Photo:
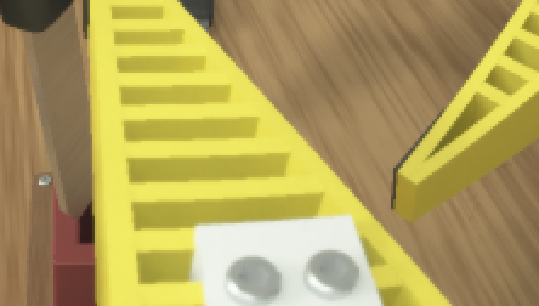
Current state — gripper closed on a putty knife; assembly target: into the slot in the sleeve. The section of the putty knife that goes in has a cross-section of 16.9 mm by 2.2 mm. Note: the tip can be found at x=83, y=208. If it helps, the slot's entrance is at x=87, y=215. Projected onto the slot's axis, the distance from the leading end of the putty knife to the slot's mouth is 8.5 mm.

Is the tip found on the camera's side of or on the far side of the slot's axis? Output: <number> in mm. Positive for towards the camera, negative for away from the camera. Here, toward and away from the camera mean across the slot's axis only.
4.7
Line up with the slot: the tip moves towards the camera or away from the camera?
Away
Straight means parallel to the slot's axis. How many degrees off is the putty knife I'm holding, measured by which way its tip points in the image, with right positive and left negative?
7.6°
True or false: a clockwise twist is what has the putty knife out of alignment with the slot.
True
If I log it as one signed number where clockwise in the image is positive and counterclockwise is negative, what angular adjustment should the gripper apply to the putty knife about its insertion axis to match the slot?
-29.9°
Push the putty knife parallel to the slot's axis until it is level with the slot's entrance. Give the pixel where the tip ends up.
x=83, y=228
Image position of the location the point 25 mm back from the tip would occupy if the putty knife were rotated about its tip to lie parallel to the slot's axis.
x=85, y=140
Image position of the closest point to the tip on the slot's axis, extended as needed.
x=88, y=195
